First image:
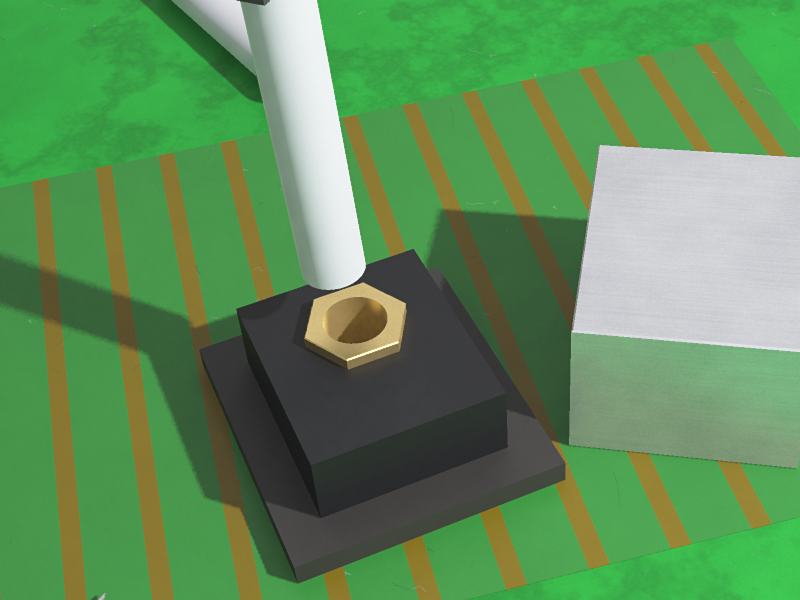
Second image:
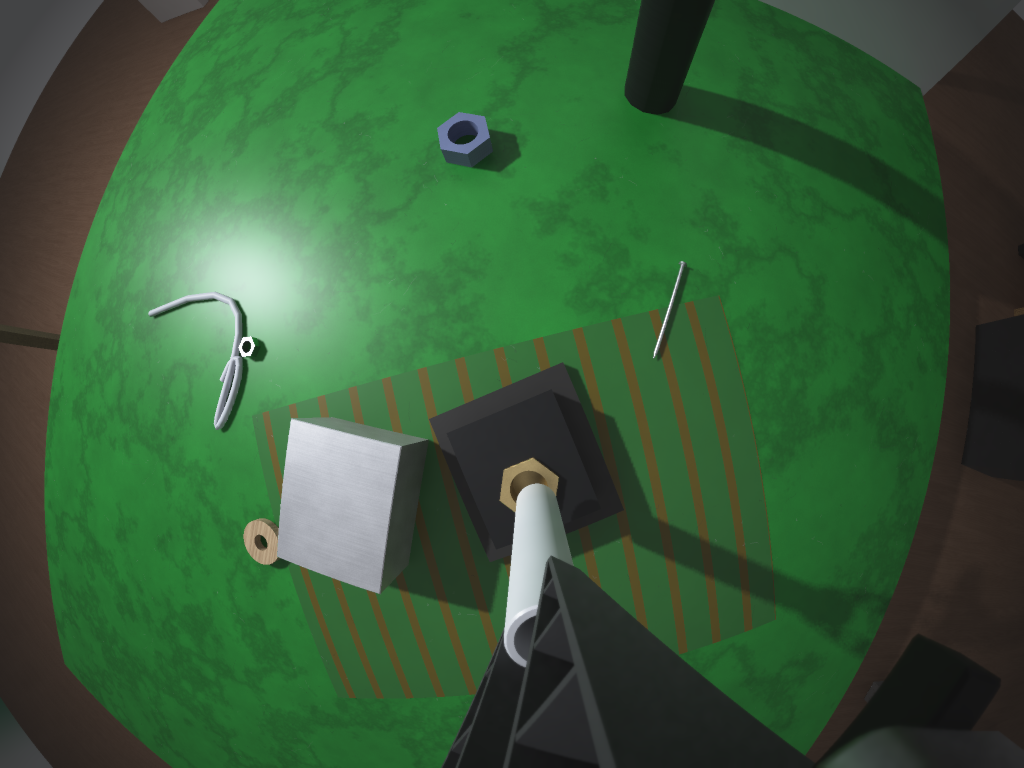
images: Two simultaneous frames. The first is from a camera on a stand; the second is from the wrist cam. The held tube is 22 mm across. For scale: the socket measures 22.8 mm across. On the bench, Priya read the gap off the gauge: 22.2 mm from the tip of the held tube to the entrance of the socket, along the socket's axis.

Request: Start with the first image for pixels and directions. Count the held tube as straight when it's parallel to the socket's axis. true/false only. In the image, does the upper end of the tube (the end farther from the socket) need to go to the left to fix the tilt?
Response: false
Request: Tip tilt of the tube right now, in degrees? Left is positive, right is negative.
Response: -3°
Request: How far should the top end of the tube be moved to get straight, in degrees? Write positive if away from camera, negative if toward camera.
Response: -4°
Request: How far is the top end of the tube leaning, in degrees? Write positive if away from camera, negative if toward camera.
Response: +4°
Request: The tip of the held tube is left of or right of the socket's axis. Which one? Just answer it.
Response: Left
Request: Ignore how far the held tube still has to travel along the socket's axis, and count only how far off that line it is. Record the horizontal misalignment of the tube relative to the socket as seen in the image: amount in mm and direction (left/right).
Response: 4.8 mm left
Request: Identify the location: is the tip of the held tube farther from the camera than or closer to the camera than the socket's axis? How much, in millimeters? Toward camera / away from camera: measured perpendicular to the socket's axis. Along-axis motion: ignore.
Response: 4.0 mm farther
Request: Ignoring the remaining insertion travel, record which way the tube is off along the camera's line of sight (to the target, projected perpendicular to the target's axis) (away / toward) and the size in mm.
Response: Away, 4.0 mm
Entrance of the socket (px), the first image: [355, 319]
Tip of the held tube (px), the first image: [333, 268]
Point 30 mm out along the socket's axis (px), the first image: [346, 257]
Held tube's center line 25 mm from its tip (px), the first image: [321, 210]
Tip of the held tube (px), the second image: [536, 503]
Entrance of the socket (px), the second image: [529, 489]
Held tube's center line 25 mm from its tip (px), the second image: [537, 516]
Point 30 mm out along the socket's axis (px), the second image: [526, 499]
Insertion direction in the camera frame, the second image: [0.10, 0.05, 0.99]
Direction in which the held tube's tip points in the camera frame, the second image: [0.05, 0.00, 1.00]
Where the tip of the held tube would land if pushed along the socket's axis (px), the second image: [537, 495]
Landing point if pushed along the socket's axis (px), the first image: [340, 313]
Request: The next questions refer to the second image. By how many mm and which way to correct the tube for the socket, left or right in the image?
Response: 5.3 mm left
